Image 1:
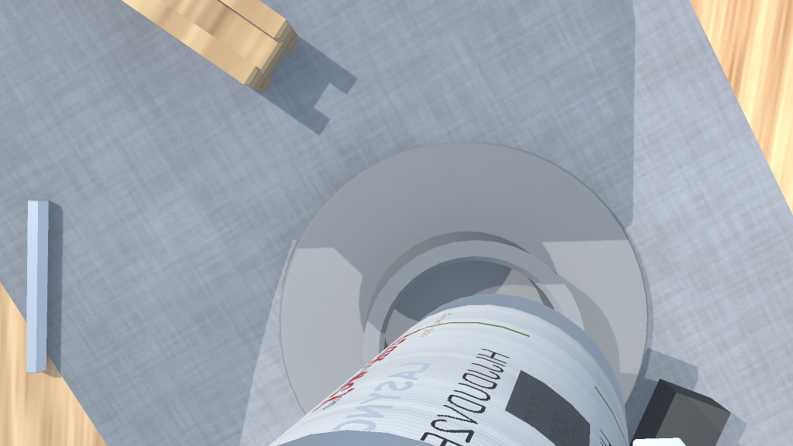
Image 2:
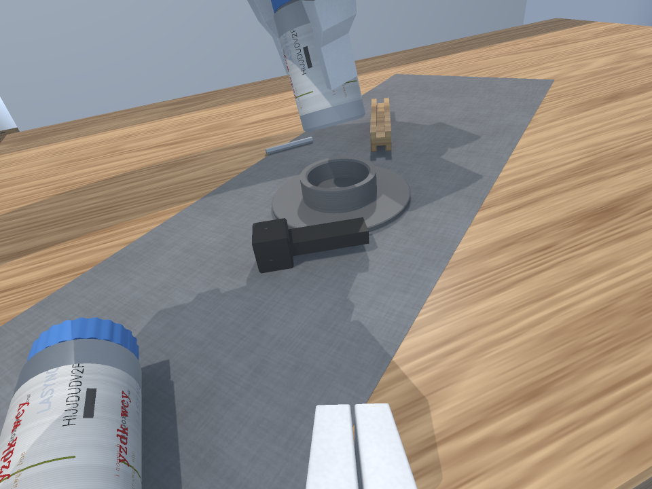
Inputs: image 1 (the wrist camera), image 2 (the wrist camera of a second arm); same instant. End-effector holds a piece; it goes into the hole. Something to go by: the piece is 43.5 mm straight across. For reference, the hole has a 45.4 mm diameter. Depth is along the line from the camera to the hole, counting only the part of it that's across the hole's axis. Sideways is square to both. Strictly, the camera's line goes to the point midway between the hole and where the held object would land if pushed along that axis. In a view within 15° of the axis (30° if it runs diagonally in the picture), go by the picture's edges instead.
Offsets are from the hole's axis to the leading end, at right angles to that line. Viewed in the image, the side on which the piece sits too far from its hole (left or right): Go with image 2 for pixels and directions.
Right

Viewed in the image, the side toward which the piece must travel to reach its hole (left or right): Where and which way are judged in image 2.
Left

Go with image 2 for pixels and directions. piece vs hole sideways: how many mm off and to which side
1.4 mm, right

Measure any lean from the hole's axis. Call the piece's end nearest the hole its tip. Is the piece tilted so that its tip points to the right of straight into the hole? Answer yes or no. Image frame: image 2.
yes

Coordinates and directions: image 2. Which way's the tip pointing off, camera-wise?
Toward the camera.

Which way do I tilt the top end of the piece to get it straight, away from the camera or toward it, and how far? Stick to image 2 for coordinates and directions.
Toward the camera, 19 degrees

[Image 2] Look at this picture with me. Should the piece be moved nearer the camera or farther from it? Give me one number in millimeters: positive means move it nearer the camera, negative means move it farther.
+0.9 mm

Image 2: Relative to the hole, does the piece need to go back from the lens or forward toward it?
Forward toward the lens, 0.9 mm.
